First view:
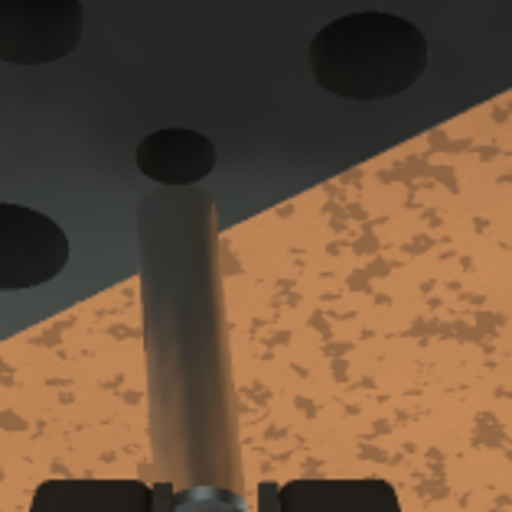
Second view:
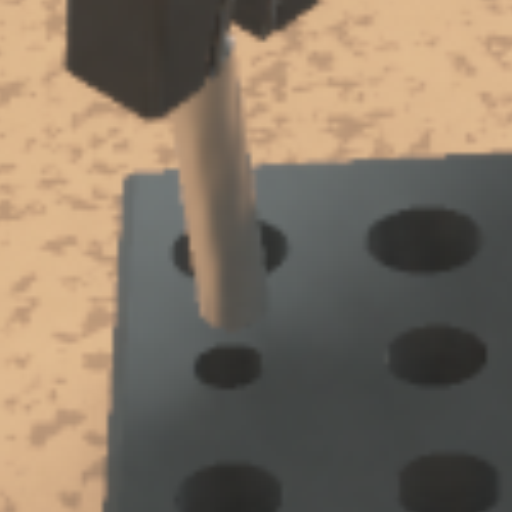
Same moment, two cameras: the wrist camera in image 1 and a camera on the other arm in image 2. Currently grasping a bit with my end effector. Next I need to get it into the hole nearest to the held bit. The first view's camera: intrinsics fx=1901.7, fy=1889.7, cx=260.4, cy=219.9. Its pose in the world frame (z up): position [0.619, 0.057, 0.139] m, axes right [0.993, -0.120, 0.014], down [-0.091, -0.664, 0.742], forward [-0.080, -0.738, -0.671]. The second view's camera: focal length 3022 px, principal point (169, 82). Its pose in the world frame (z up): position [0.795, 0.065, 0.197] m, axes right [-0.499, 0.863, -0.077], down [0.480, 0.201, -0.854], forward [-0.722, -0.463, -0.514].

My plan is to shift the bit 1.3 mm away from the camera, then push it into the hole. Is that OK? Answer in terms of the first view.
Not yet. Tilt the bit's rear end 5° left, pivoting on its leading end. Then make that move, and slide it straight in.
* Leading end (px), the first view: (174, 206)
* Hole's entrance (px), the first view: (176, 157)
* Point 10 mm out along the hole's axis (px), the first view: (174, 245)
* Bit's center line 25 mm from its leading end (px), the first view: (196, 457)
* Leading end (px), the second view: (235, 311)
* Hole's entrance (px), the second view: (229, 366)
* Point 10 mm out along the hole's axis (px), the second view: (222, 279)
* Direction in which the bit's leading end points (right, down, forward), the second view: [0.13, 0.82, 0.56]
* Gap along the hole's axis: 6.9 mm
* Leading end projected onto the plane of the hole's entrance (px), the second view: (240, 371)
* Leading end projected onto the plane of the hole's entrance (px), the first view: (176, 146)
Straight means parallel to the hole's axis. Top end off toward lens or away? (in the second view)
toward
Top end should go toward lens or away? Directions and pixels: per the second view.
away
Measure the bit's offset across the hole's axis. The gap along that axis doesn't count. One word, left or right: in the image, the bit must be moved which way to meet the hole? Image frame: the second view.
left
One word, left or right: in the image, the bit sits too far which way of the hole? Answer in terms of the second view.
right
